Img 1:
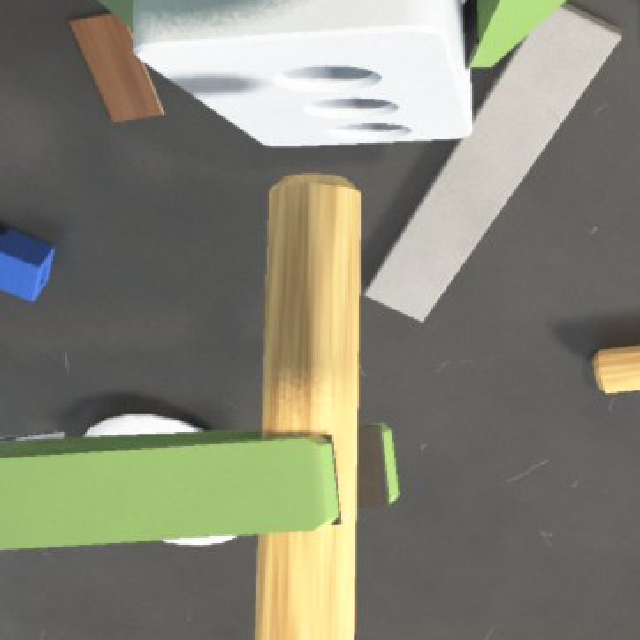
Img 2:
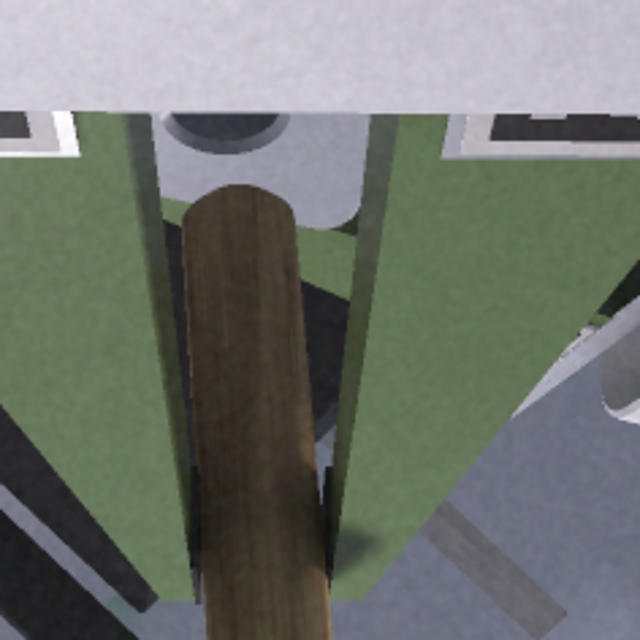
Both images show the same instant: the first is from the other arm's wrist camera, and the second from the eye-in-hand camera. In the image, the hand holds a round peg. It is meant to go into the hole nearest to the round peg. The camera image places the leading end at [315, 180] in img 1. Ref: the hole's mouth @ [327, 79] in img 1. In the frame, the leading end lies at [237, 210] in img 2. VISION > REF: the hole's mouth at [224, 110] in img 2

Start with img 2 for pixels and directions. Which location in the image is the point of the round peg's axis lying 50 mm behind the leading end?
[265, 584]
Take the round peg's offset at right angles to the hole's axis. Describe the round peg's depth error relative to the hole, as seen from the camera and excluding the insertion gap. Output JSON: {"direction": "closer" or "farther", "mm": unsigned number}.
{"direction": "closer", "mm": 1.4}
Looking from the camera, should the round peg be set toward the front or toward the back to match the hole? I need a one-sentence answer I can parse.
It should be set toward the back.
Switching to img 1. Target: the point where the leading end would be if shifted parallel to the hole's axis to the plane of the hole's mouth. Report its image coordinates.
[314, 78]
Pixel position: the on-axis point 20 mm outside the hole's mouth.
[329, 207]
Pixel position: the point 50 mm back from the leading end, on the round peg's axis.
[307, 521]
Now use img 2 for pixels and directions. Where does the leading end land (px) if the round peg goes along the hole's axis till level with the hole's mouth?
[237, 103]
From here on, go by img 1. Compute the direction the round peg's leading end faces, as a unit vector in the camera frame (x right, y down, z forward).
[0.02, -0.98, 0.18]
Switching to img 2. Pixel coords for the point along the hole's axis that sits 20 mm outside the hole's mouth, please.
[223, 245]
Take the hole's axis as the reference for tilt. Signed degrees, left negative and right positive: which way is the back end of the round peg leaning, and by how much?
+4°
